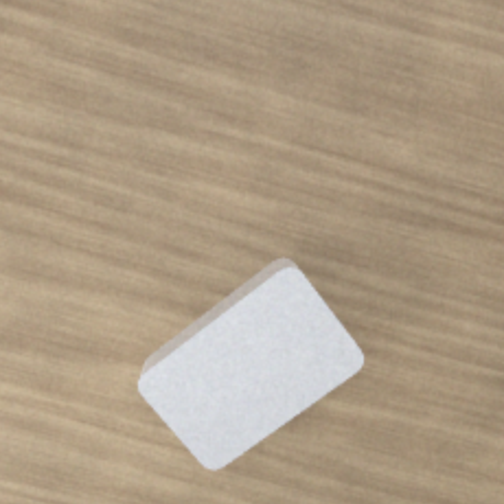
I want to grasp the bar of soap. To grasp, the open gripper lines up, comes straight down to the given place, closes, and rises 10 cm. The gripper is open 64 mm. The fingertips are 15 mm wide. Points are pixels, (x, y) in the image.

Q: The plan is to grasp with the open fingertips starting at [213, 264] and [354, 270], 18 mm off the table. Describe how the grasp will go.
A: It slips out as the fingers close.
